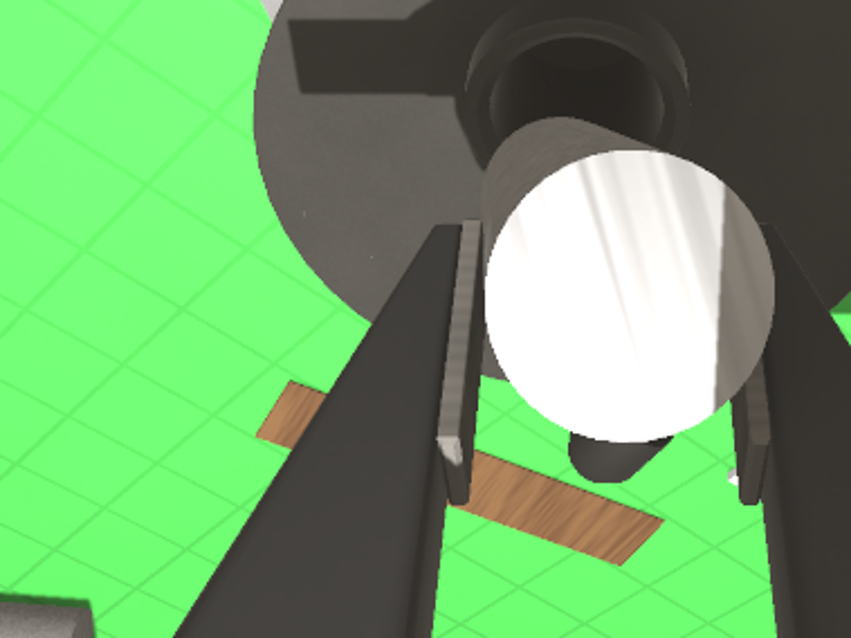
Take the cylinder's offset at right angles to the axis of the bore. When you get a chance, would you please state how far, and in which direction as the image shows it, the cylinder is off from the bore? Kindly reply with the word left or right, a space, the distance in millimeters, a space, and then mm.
left 2 mm
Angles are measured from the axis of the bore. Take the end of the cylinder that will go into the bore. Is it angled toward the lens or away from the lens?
Away from the lens
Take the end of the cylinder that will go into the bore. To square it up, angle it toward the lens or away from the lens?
Toward the lens
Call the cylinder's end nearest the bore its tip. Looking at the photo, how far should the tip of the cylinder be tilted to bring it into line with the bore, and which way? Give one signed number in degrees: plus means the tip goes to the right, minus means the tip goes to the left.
4.7°
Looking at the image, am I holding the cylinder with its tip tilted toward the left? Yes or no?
Yes
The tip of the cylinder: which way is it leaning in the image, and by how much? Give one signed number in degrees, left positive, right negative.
4.7°
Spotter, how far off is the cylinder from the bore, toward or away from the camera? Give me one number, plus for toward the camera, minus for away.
-2 mm
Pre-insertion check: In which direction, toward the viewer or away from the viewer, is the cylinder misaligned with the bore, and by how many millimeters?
Away from the viewer, 2 mm
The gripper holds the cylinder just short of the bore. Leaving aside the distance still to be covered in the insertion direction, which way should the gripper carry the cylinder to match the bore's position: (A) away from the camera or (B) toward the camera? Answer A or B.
B
